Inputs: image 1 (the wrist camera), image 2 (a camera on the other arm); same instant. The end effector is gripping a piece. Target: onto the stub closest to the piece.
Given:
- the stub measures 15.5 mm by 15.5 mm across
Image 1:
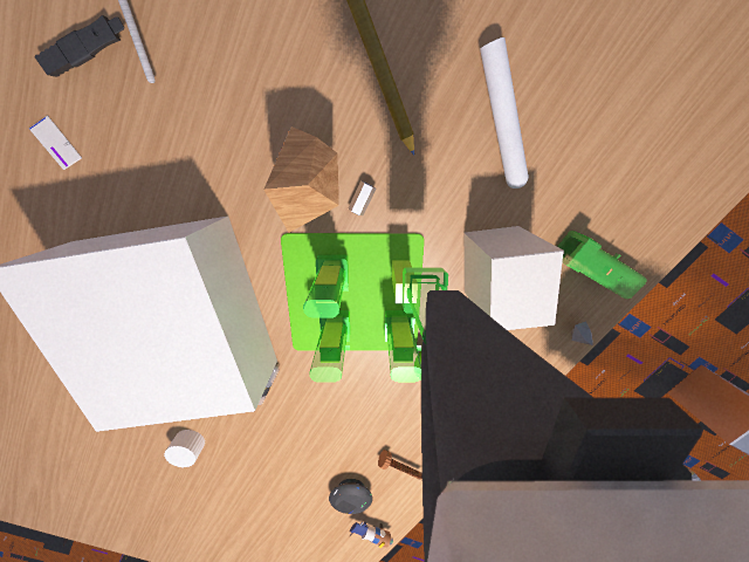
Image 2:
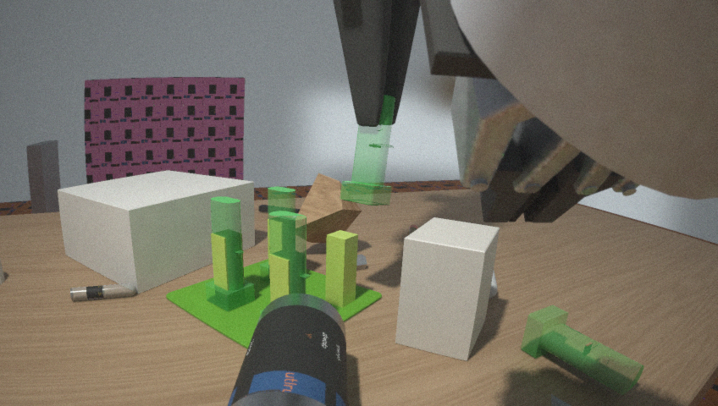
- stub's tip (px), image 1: (406, 293)
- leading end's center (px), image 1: (422, 287)
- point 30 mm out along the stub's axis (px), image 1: (411, 313)
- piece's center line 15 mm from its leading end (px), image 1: (426, 294)
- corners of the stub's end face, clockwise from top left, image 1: (396, 283), (417, 283), (416, 303), (395, 303)
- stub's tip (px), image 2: (342, 234)
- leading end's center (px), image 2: (364, 202)
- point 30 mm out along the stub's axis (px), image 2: (344, 191)
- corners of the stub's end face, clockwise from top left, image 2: (326, 234), (340, 230), (358, 234), (344, 239)
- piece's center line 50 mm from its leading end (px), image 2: (374, 130)
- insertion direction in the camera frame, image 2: [-0.04, 0.98, 0.22]
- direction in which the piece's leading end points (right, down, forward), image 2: [-0.13, 0.99, 0.09]
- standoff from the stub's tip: 21.7 mm
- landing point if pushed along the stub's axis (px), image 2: (363, 232)
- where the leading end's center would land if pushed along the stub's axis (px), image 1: (418, 274)
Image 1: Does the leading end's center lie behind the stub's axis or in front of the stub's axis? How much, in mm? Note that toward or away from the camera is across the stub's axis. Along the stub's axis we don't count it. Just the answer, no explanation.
in front, 11.7 mm
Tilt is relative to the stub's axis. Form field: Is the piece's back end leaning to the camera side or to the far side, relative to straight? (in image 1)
The back end leans 8° to the camera side.
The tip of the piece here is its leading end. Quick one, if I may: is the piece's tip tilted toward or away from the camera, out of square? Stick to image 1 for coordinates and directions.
Away
